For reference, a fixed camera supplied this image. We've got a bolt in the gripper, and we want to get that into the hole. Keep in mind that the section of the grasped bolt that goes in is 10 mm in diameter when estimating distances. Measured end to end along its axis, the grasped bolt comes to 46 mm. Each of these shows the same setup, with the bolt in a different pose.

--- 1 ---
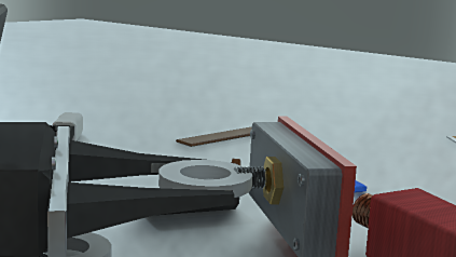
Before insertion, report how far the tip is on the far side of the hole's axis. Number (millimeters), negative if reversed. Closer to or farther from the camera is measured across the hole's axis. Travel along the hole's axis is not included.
2.8
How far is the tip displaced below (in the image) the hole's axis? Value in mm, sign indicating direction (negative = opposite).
-1.3
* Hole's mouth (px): (267,180)
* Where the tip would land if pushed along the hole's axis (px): (266,177)
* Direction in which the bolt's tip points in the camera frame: [0.97, -0.01, 0.23]

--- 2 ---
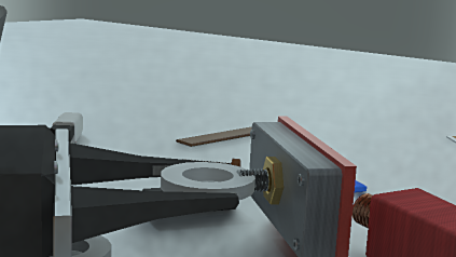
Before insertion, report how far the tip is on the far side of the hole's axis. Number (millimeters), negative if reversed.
0.0
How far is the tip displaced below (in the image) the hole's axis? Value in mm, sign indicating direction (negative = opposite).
0.0
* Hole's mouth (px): (267,180)
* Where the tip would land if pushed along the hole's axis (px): (267,180)
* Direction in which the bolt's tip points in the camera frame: [0.98, -0.01, 0.21]

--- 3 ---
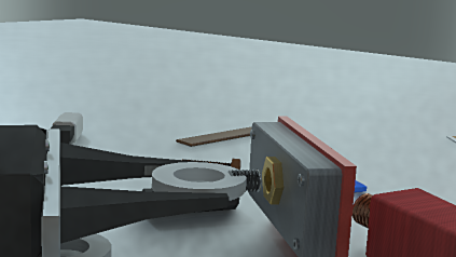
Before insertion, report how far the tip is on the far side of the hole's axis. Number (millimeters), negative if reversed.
0.0
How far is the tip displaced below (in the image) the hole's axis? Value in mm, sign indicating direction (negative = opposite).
0.0
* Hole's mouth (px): (267,180)
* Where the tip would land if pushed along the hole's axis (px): (267,180)
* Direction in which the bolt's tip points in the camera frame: [0.98, -0.01, 0.20]

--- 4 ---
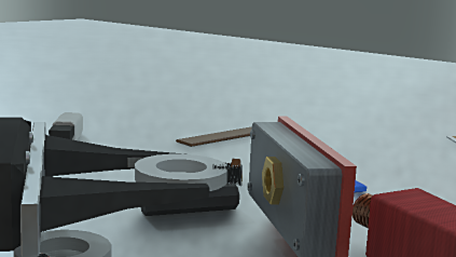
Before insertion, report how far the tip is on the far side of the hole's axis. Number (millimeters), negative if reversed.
-0.5
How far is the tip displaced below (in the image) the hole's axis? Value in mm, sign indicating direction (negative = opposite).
-2.4
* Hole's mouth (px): (267,180)
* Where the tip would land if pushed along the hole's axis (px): (268,174)
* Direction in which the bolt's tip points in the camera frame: [1.00, 0.04, 0.00]

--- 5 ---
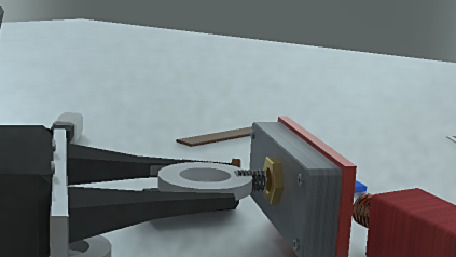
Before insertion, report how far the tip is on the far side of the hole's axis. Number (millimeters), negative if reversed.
-0.1
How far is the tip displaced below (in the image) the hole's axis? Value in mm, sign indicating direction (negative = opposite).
0.0
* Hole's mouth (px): (267,180)
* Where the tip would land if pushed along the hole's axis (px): (267,180)
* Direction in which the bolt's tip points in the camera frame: [0.98, -0.01, 0.21]
